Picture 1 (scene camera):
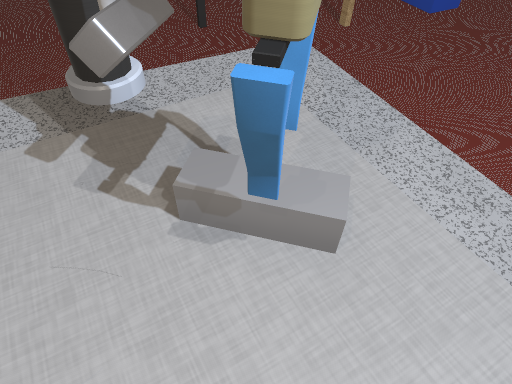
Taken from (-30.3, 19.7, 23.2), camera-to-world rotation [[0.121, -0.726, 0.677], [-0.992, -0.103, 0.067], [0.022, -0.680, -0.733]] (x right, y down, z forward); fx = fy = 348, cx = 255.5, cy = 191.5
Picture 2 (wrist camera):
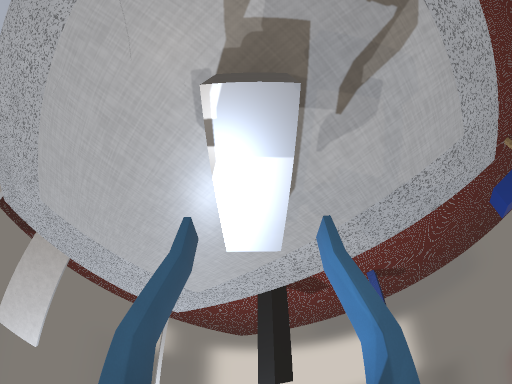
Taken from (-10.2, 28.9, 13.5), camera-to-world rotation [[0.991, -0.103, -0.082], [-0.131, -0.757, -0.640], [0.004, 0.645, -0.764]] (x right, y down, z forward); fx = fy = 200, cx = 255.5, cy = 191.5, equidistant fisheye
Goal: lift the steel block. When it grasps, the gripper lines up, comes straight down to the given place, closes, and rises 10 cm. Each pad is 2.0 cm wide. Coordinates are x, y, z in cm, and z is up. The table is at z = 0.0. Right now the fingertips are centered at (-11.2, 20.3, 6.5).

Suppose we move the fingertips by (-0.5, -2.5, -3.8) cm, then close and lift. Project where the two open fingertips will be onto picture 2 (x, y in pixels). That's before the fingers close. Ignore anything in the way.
(209, 211) and (299, 211)

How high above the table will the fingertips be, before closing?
2.7 cm

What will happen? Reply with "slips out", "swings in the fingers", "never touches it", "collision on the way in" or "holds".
swings in the fingers
